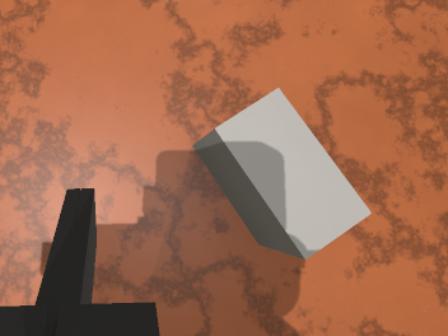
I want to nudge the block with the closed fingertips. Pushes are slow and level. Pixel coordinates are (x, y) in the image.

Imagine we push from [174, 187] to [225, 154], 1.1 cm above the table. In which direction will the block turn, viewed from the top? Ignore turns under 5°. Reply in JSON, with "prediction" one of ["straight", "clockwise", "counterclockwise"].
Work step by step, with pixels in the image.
In the image, it goes mostly right.
The center of mass is at [267, 174]. Projected to the push's height, it's at [256, 176].
The push's line passes above the center of mass.
Pushing right, above the center of mass, turns it clockwise.
Answer: {"prediction": "clockwise"}
